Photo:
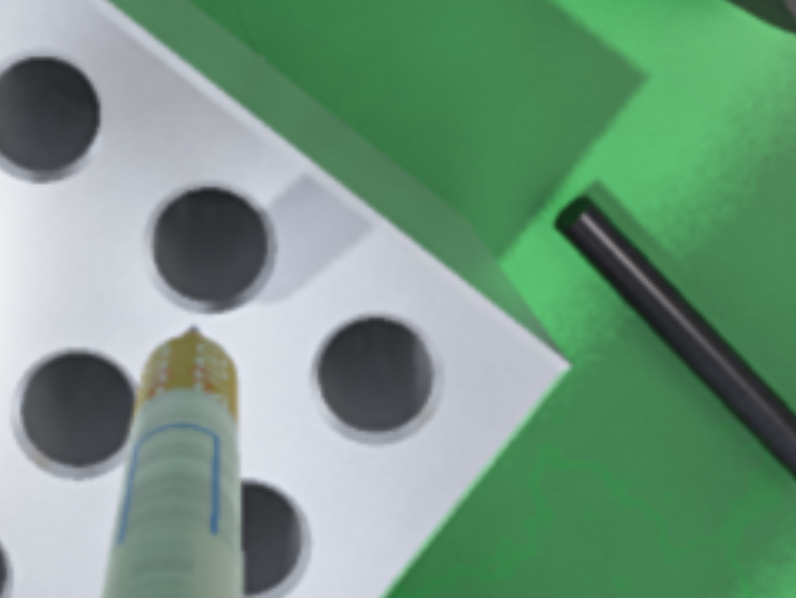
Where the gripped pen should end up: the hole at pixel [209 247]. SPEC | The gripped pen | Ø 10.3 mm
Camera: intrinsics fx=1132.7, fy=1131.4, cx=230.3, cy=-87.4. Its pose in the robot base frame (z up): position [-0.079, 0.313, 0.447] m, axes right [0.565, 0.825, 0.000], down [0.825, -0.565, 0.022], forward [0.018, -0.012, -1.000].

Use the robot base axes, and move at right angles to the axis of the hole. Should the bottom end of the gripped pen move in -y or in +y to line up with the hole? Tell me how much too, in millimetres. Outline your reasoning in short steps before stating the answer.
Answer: Move right ≈ 1.1 mm, along [0.62, 0.78, 0.00]
Move away from the camera ≈ -8.9 mm, along [0.78, -0.62, 0.00]
y: 1.1 × 0.78 + -8.9 × -0.62 = 6.4 mm
Answer: +y, 6.4 mm

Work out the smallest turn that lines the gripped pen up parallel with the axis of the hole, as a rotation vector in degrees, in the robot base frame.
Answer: [0, 0, 0]

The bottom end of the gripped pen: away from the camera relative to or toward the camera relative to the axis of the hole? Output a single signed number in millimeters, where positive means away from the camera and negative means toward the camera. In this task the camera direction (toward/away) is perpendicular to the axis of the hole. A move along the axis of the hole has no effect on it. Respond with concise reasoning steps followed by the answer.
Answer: Leading end at [193, 329], hole at [209, 247]
Gap along the axis ≈ 2.8 mm
Pushed straight in, it lands at [194, 320]
Its miss has a component of 73.8 px away from the camera
Scale that way ≈ 8.3 px/mm
Offset = 73.8 / 8.3 = 8.9 mm
Answer: 8.9

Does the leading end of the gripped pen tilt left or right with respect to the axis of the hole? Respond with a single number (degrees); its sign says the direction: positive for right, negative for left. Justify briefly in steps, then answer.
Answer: Leading end at [193, 329]
30 mm back along its center line: [183, 459]
If it were straight, that would be at [183, 459]
The difference has a component of 0.0 px left
At about 11.04 px/mm, that's 0.0 / 11.04 = 0.0 mm
Its back end leans asin(0.0 / 30) = 0° that way
Answer: 0

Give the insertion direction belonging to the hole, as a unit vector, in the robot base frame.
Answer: [0.00, 0.00, -1.00]
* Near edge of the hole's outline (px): [213, 189]
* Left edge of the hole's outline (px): [150, 243]
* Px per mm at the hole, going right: 8.4
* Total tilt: 0°
